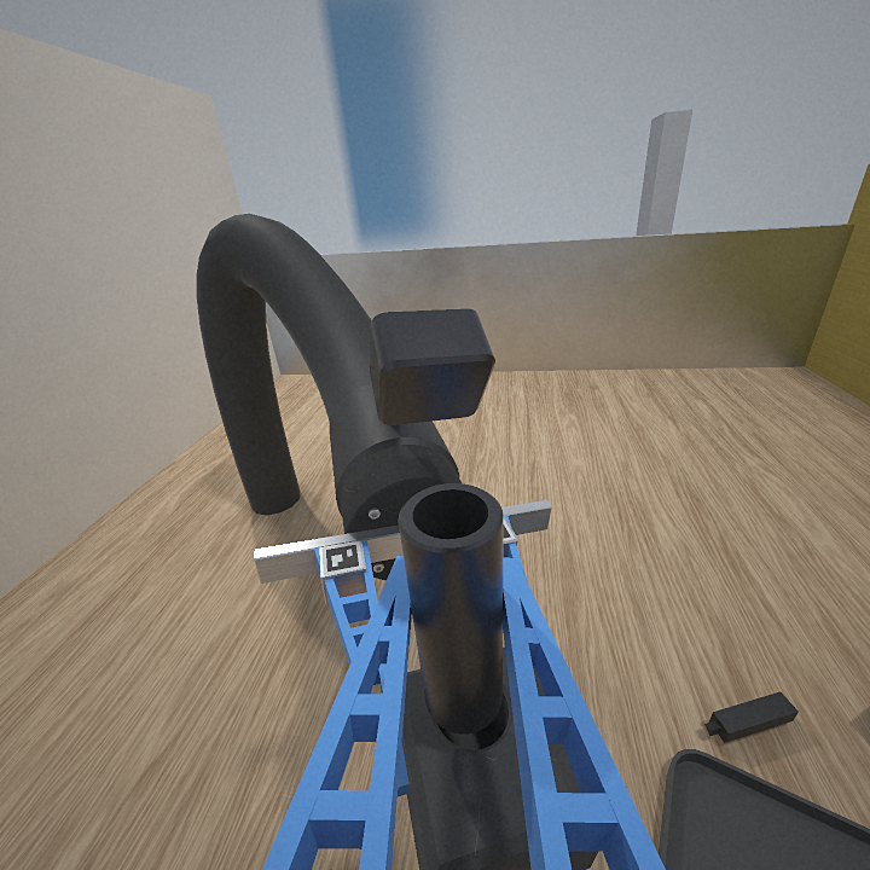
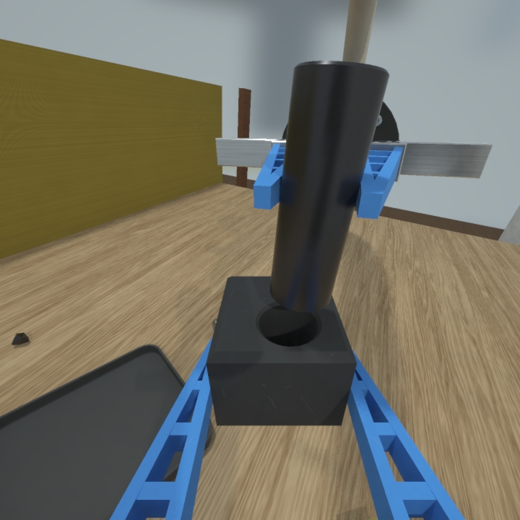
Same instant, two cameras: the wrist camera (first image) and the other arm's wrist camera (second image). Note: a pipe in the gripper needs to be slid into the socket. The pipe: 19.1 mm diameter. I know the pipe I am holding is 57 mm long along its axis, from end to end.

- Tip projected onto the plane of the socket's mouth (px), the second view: (297, 317)
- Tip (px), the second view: (299, 291)
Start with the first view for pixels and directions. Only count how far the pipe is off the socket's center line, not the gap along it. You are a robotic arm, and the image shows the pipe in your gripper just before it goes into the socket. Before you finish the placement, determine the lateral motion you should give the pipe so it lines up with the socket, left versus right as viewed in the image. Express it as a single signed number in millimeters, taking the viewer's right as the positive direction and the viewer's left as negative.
+2.4 mm
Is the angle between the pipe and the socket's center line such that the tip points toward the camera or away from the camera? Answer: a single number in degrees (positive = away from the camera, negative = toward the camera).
0.8
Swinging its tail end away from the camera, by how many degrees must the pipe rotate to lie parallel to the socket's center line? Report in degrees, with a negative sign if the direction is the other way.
0.8
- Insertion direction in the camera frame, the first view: [-0.03, 0.87, 0.49]
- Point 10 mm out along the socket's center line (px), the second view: (289, 296)
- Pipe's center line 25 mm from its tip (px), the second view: (313, 216)
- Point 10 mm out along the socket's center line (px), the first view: (473, 683)
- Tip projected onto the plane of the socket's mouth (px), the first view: (461, 715)
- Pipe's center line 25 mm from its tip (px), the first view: (458, 625)
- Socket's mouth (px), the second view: (288, 321)
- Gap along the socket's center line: 1.08 cm
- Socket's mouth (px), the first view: (471, 705)
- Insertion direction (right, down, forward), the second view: [0.00, 0.88, 0.48]
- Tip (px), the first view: (463, 691)
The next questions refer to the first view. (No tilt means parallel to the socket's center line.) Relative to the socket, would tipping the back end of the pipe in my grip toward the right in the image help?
Yes
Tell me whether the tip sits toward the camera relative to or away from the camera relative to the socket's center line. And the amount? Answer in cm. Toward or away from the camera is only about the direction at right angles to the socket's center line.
0.28 cm toward
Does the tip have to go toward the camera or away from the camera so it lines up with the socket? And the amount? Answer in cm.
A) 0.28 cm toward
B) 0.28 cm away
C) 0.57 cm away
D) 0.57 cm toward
B
